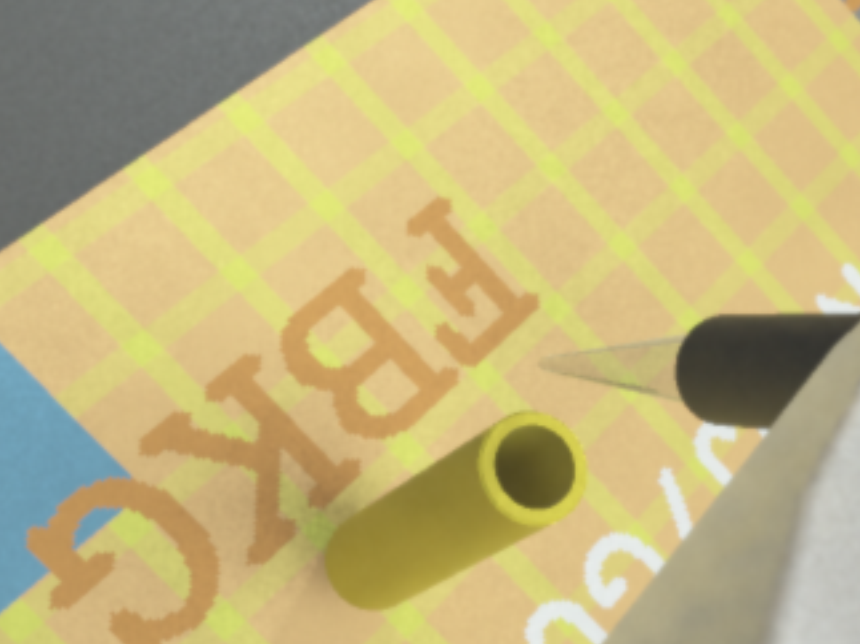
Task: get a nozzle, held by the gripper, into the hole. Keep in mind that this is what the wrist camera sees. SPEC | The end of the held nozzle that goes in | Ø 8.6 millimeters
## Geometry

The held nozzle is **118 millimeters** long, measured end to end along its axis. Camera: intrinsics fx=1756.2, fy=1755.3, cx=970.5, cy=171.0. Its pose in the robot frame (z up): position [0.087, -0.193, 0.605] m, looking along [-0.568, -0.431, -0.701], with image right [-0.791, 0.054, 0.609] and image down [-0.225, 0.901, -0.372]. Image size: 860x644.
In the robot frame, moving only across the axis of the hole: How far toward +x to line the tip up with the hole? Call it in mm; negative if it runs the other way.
-1
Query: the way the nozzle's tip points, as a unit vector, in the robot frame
[0.01, -0.31, -0.95]
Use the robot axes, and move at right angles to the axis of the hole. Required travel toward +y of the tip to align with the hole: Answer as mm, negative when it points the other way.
13
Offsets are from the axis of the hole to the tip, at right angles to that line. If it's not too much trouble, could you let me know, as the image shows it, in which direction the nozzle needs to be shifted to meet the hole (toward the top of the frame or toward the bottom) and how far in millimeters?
Toward the bottom of the frame, 12 mm
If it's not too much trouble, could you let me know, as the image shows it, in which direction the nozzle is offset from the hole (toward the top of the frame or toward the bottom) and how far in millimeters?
Toward the top of the frame, 12 mm
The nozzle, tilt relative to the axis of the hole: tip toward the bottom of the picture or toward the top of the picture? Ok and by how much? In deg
18 deg up
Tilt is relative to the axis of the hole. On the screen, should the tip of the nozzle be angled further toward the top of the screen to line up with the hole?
No
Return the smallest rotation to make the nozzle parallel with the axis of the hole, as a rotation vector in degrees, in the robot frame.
[18, 1, 0]
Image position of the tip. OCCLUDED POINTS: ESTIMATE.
(544, 363)
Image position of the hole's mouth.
(535, 466)
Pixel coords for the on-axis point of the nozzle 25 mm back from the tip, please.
(636, 366)
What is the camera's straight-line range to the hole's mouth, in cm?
22.5 cm
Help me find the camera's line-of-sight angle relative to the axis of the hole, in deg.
29
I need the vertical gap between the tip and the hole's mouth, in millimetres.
2
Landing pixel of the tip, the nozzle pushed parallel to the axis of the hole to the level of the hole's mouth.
(536, 368)
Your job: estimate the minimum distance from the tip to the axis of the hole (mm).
13
